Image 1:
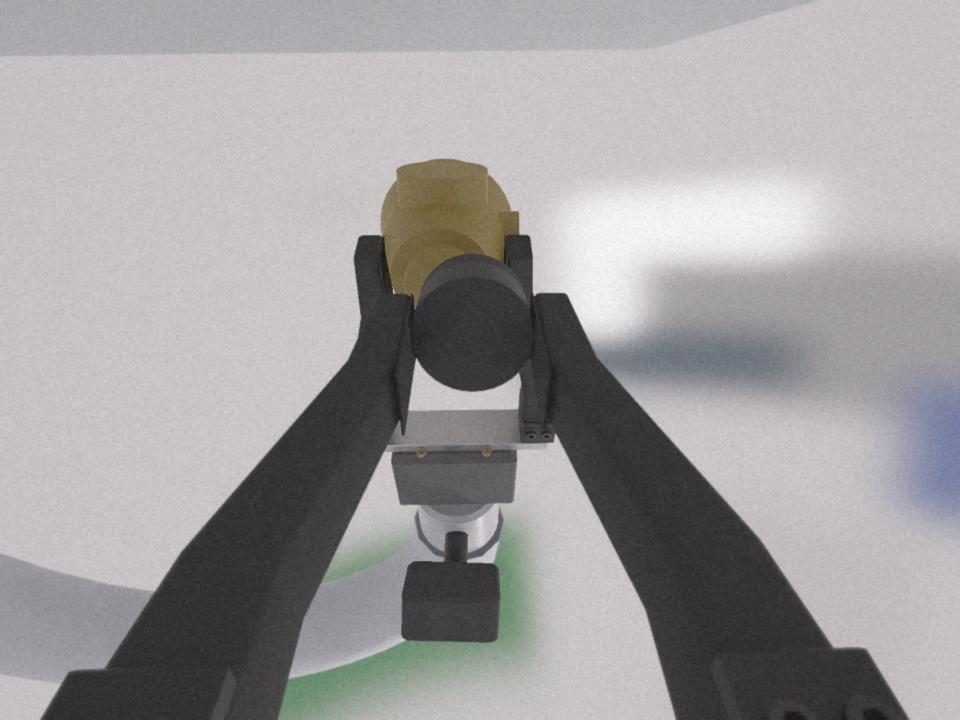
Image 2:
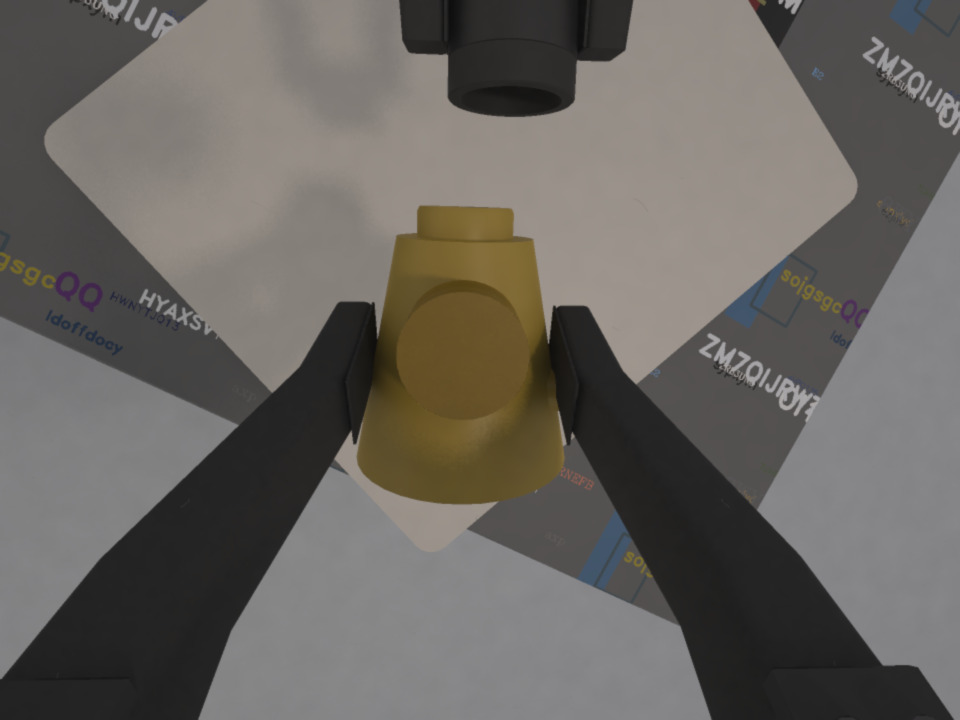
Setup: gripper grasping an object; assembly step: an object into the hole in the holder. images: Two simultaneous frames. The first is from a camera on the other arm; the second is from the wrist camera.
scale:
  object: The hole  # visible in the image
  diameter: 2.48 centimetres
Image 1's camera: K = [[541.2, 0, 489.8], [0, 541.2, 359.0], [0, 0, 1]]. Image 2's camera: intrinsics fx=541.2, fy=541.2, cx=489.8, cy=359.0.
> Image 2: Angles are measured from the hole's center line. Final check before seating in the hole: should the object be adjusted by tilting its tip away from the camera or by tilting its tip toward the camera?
It should be adjusted by tilting its tip 5° away from the camera.
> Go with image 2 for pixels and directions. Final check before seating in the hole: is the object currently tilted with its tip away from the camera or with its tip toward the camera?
It is tilted with its tip 5° toward the camera.
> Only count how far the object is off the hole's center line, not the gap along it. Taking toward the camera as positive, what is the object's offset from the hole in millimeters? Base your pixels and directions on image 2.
2 mm
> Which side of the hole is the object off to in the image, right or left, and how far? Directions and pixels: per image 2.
Left, 11 mm
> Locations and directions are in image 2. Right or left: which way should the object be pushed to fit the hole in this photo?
It should be pushed to the right.
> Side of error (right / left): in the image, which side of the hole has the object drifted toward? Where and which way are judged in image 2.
Left
